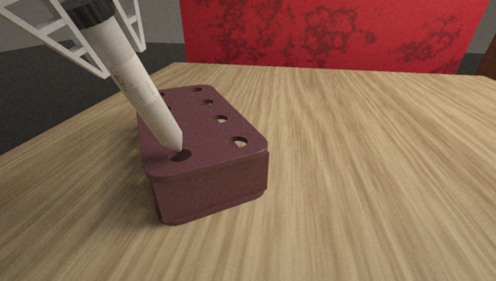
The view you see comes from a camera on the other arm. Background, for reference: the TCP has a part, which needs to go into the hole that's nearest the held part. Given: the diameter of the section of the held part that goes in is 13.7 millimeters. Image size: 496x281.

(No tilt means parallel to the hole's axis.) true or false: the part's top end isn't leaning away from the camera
true

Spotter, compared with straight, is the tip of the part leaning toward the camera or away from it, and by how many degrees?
Away from the camera, 14°

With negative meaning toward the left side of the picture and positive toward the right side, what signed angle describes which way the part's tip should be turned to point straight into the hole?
-16°

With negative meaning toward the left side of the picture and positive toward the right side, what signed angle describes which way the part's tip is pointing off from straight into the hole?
+16°

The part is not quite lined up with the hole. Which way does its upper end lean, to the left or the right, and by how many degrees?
To the left, 16°
